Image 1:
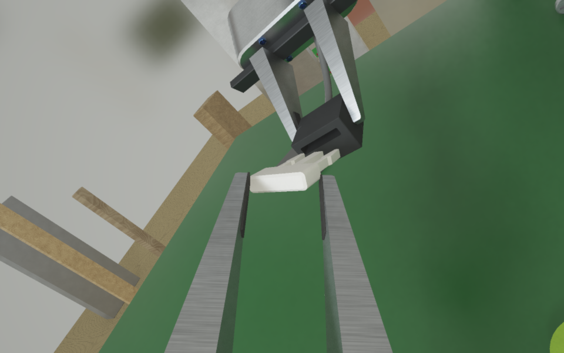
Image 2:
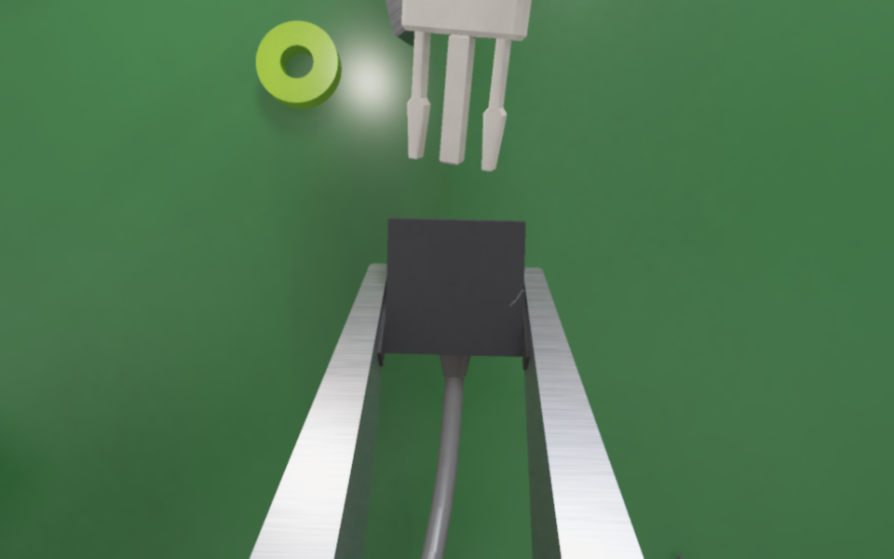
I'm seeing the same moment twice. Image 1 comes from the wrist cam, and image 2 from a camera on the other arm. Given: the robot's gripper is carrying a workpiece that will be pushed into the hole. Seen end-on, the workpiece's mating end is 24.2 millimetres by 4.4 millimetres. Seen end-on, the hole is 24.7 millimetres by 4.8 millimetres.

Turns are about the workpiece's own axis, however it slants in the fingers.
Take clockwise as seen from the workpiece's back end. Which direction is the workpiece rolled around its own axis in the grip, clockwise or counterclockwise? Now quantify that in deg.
counterclockwise, 17°
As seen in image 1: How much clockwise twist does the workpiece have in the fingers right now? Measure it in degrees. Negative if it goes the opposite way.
-17
